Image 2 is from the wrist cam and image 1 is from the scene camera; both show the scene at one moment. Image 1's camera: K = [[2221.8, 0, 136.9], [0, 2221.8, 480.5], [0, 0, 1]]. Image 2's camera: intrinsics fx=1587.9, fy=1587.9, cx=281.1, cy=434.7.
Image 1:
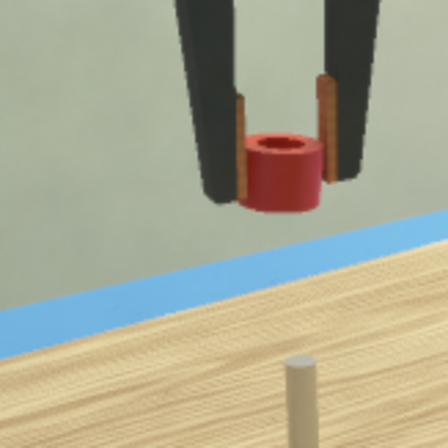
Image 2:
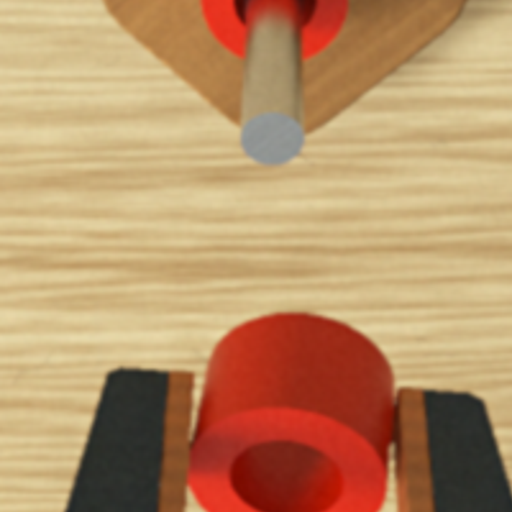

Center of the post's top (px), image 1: (300, 360)
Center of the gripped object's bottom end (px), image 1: (277, 202)
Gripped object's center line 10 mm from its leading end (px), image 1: (280, 155)
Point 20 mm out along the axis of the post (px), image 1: (297, 273)
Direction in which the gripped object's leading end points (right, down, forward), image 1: [-0.03, 0.92, 0.38]
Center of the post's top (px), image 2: (272, 139)
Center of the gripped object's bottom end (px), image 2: (300, 382)
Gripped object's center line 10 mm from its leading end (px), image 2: (289, 459)
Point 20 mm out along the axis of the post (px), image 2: (270, 258)
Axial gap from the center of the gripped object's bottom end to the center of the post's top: 35.7 mm
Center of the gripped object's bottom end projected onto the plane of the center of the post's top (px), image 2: (300, 153)
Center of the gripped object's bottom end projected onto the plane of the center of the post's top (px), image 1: (284, 361)
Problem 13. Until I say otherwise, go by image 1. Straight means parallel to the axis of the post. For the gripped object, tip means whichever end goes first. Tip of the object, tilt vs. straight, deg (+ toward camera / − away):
3°
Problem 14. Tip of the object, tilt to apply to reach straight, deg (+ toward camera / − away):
-3°
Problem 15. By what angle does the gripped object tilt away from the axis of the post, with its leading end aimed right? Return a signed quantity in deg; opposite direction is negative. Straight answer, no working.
-5
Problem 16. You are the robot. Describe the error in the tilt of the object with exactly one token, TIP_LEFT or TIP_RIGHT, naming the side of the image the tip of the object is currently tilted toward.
TIP_LEFT
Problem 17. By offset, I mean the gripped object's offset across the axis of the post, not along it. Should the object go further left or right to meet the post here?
right
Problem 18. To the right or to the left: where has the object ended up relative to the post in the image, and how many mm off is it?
To the left, 3.5 mm
